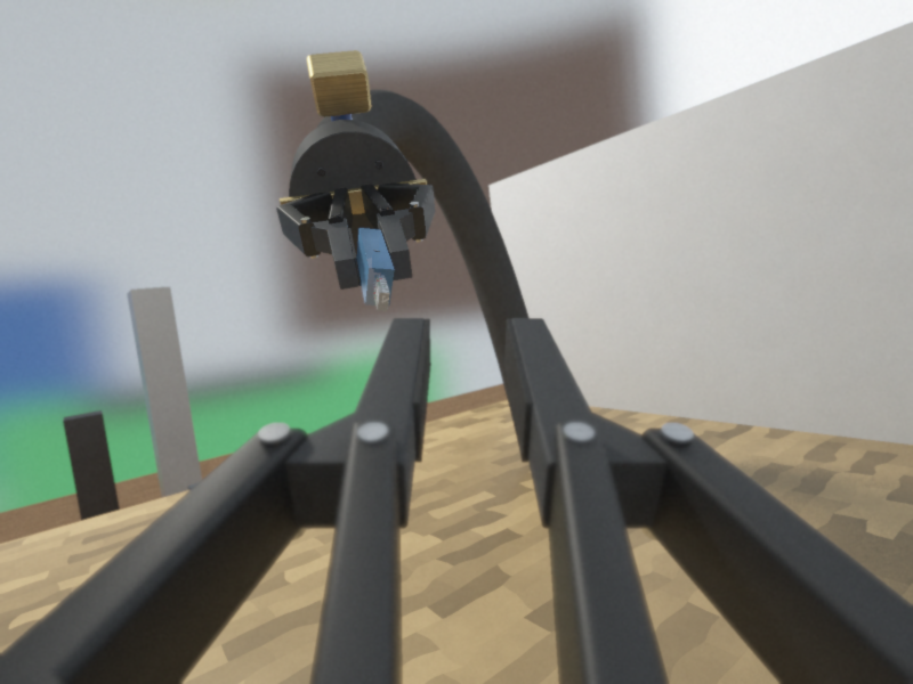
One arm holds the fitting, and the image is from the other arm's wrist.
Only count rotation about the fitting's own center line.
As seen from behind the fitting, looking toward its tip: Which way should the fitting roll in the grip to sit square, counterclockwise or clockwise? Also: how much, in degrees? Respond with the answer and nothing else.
15° clockwise

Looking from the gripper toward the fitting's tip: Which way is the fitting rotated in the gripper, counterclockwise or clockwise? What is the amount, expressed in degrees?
15° counterclockwise

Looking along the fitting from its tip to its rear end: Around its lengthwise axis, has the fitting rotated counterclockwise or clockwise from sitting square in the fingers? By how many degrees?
15° clockwise

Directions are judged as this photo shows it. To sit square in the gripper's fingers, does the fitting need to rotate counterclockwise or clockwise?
counterclockwise
